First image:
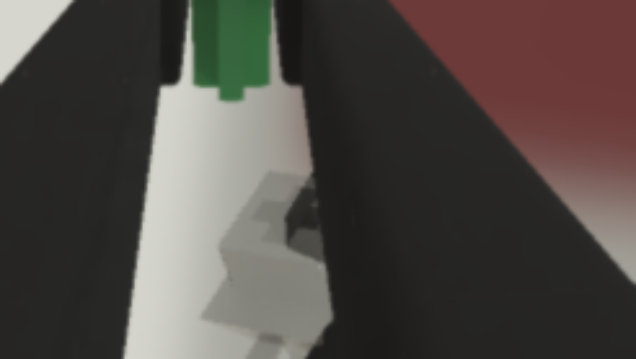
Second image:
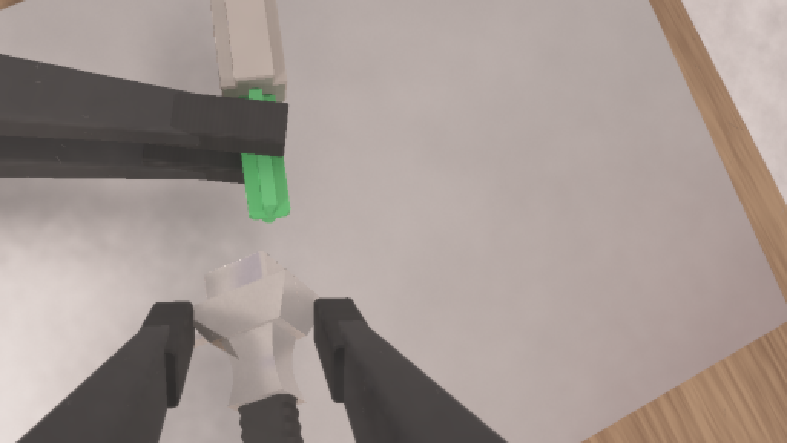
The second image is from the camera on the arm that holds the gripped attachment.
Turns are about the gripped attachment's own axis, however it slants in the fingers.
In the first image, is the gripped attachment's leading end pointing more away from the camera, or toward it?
toward

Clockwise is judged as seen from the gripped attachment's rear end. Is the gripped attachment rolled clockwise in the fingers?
no
